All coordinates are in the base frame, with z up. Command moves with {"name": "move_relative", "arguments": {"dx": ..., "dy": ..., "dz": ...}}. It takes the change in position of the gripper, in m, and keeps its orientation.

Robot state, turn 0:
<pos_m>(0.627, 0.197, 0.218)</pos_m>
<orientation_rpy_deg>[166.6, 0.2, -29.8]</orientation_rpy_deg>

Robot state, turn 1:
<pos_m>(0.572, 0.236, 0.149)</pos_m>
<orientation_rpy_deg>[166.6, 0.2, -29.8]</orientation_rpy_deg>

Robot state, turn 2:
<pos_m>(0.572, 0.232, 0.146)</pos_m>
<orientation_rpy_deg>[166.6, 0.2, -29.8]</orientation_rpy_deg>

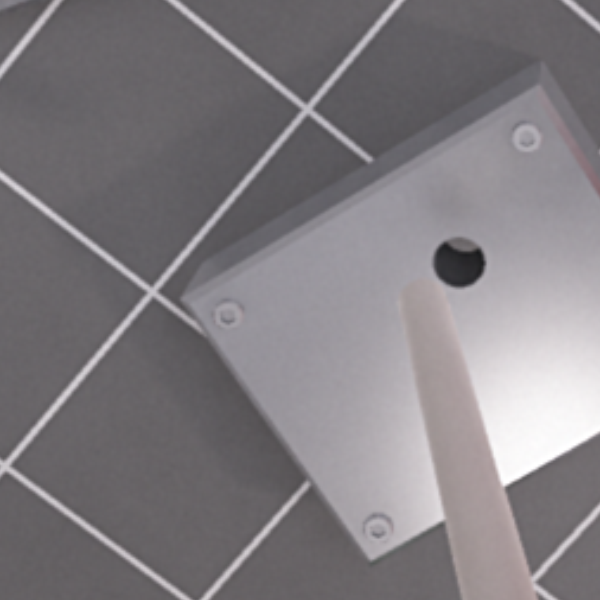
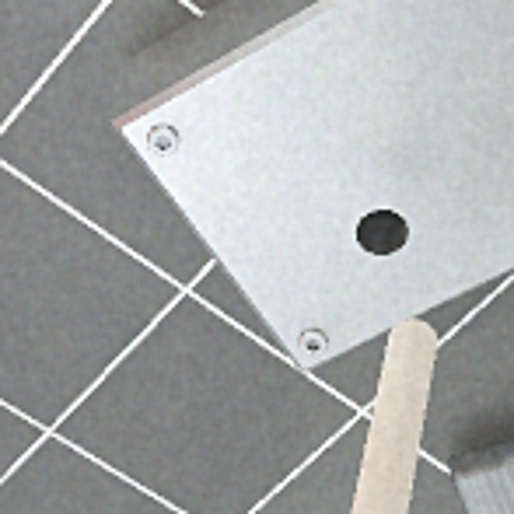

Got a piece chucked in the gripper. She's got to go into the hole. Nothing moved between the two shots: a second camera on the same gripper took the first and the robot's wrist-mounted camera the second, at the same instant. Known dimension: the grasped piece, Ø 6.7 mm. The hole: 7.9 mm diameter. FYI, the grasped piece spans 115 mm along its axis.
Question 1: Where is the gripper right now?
(0.572, 0.232, 0.146)
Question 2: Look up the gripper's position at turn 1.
(0.572, 0.236, 0.149)
